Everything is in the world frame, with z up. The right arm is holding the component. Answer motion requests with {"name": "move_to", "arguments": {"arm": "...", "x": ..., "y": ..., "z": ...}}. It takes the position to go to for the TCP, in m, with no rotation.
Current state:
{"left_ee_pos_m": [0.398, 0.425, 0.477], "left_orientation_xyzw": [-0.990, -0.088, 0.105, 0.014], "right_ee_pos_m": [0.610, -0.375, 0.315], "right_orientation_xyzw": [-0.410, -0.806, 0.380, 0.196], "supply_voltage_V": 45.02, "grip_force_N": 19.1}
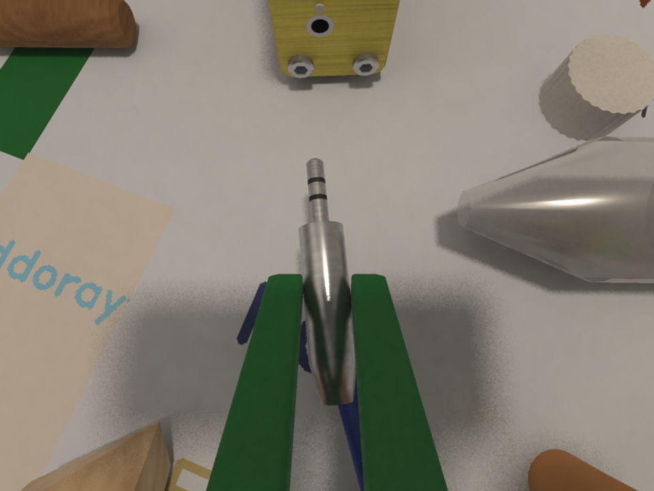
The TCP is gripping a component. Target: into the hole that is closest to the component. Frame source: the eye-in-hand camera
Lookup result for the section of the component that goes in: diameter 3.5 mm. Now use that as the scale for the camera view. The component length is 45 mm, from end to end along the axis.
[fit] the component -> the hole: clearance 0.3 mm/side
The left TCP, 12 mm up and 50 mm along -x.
{"name": "move_to", "arguments": {"arm": "left", "x": 0.348, "y": 0.425, "z": 0.489}}
